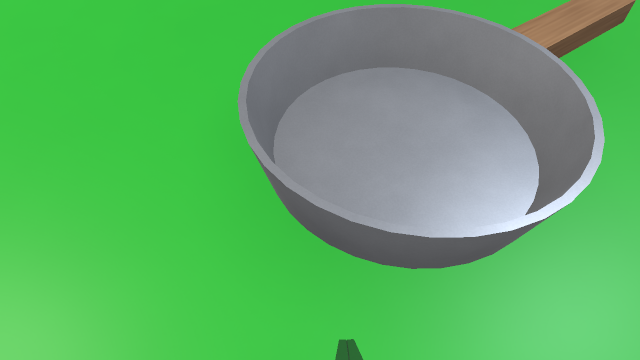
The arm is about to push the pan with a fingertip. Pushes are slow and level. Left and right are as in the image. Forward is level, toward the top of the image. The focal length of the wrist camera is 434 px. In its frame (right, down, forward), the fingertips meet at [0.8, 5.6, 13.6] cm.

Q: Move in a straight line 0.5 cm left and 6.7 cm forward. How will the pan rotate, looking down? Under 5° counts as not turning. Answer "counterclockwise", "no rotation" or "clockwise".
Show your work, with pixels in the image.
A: The push goes from [345, 358] to [328, 192].
In the image, it goes mostly up.
The center of mass is at [416, 125]. Projected to the push's height, it's at [417, 120].
The push's line passes left of the center of mass.
Pushing up, left of the center of mass, turns it clockwise.
Answer: clockwise

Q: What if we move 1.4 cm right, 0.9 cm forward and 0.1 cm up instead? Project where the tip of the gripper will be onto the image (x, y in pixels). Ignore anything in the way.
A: [386, 330]

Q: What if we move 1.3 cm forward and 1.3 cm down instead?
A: [342, 333]

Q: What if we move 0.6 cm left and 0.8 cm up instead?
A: [328, 349]

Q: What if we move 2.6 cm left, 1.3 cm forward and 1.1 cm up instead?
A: [262, 306]
